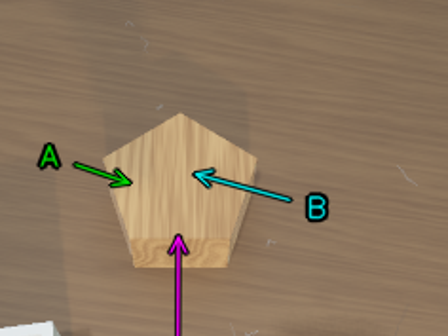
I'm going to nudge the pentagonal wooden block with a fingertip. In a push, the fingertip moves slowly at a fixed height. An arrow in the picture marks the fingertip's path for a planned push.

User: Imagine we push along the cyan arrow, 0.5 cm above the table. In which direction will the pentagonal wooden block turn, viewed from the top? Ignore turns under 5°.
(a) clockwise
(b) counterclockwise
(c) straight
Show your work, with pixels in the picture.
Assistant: The push goes from (289, 200) to (196, 174).
In the picture, it goes mostly left.
The center of mass is at (180, 196). Projected to the push's height, it's at (180, 206).
The push's line passes above the center of mass.
Pushing left, above the center of mass, turns it counterclockwise.
Answer: b
